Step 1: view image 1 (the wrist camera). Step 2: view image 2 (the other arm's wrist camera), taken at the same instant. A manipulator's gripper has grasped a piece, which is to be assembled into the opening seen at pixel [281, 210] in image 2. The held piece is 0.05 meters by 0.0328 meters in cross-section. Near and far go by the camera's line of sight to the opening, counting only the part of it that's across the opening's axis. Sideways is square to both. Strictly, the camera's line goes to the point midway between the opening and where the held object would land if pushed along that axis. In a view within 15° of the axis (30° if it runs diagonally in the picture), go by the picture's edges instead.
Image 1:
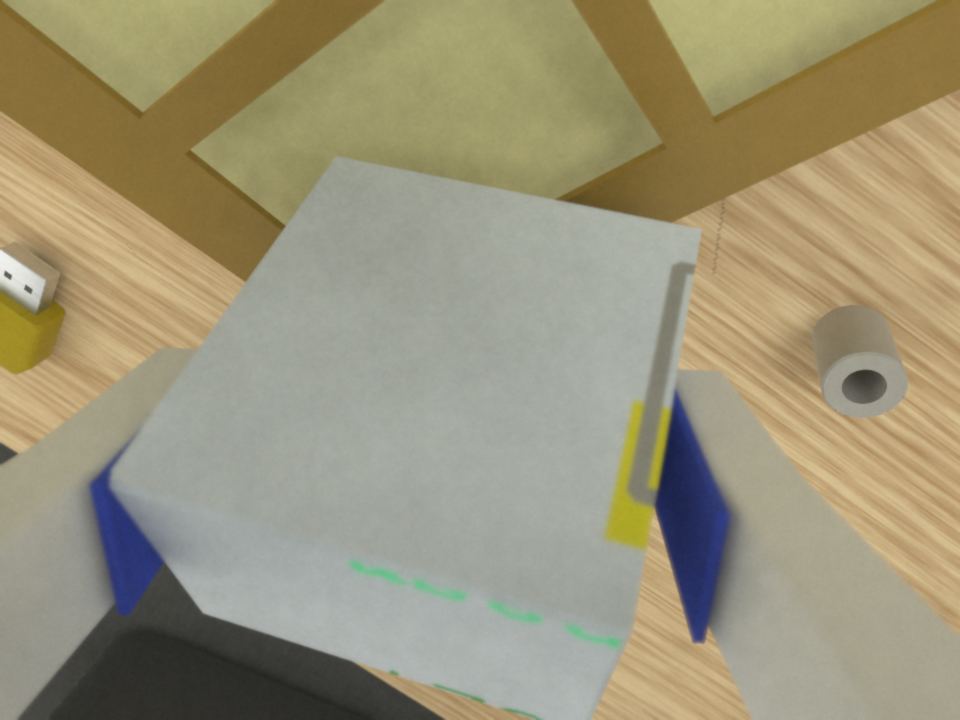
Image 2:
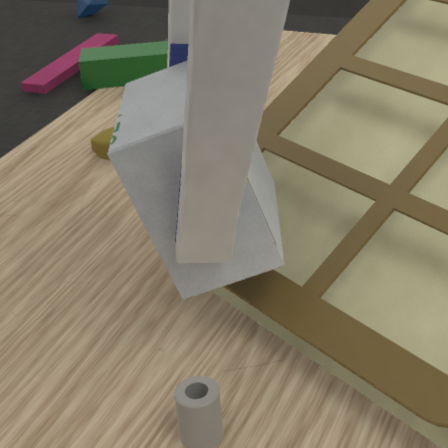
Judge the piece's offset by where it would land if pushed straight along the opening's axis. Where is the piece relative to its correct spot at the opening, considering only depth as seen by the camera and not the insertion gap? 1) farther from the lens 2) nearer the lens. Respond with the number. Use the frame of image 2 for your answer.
2
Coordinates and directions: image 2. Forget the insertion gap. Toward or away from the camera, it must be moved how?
Away from the camera
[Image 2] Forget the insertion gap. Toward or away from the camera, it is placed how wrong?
Too much toward the camera
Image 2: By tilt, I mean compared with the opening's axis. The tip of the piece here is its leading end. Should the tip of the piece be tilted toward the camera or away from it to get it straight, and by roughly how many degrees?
Away from the camera, 15°
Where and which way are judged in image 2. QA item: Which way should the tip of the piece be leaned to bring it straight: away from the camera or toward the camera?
The tip should be leaned 15° away from the camera.
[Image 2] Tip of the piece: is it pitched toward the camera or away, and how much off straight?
Toward, 15°
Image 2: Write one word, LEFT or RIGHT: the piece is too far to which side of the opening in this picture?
LEFT
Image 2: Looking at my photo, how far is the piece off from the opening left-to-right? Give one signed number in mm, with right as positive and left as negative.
-18.6 mm
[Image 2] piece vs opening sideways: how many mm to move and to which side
18.6 mm, right
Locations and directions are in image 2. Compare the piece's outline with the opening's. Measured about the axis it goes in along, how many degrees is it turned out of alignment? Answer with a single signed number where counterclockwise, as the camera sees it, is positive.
-36 degrees
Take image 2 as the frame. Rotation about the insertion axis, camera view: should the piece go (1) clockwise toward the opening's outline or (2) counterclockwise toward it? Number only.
2
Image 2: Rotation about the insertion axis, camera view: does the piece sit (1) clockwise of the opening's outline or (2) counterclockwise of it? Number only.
1
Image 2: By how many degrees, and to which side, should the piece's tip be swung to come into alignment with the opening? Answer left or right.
7 degrees, right
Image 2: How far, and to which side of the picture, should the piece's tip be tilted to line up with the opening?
7° to the right
